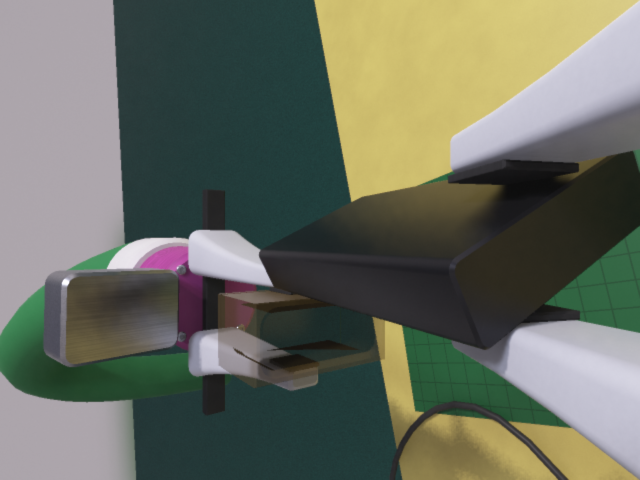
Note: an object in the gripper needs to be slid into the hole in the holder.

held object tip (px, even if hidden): (322, 240)
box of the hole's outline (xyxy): [265, 301, 378, 374]
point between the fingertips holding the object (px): (480, 241)
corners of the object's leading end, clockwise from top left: (258, 252), (364, 196), (378, 229), (275, 288)
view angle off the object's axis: 25°
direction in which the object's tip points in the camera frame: [-0.42, 0.01, 0.91]
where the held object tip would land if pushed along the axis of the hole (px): (311, 240)

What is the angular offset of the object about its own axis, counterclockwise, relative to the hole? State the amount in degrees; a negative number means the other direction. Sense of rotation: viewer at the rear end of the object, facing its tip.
+26

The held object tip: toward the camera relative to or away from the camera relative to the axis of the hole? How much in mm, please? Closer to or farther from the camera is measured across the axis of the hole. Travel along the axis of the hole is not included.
13 mm toward

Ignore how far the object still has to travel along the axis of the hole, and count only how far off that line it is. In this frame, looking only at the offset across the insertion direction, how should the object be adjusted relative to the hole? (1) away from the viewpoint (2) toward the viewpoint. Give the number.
1

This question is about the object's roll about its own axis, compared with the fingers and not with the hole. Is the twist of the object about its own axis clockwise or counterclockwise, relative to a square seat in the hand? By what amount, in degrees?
26° counterclockwise

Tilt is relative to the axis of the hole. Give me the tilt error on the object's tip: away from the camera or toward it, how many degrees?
Away from the camera, 11°

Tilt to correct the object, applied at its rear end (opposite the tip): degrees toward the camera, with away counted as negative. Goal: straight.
-11°

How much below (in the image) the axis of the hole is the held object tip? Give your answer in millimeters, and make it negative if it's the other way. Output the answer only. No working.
-30

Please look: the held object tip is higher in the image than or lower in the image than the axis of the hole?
higher

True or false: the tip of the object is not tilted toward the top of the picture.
False
